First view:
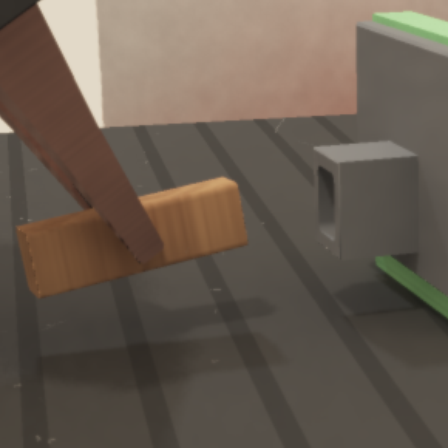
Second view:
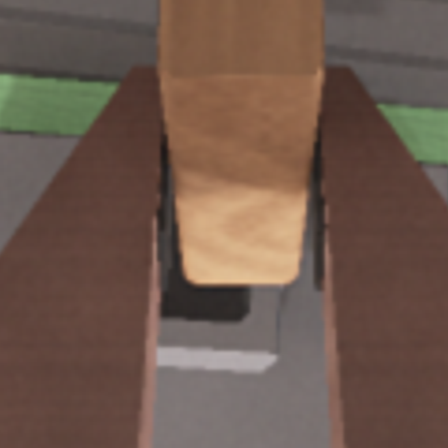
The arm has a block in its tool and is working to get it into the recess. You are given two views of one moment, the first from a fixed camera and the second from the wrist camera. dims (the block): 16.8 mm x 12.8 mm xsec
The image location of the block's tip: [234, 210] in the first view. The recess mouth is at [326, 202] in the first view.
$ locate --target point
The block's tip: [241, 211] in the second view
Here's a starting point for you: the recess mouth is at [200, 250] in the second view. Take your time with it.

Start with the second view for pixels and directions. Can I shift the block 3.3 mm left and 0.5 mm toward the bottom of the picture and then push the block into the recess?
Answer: Not yet. Tilt the block's rear end 5° right and 8° toward the bottom of the picture, pivoting on its leading end. Turn it 3° clockwise, as seen from its rear end. Then make that move, and push it straight in.

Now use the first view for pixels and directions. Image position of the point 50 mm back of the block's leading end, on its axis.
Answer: [46, 257]

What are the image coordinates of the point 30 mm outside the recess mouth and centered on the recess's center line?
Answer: [213, 213]

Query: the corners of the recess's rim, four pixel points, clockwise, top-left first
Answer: [317, 164], [333, 174], [335, 242], [319, 230]

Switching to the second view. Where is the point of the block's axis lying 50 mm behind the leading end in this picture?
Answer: [241, 8]

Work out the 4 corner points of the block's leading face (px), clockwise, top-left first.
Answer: [186, 142], [295, 142], [298, 283], [183, 283]

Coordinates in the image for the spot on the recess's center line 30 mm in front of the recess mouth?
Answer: [216, 203]

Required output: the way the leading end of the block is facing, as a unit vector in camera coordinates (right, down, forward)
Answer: [0.00, 0.48, 0.88]

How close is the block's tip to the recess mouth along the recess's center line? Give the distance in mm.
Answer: 23.7 mm

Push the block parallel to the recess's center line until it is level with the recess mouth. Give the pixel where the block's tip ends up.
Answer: [225, 247]

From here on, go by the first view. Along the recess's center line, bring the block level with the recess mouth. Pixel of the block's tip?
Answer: [322, 202]
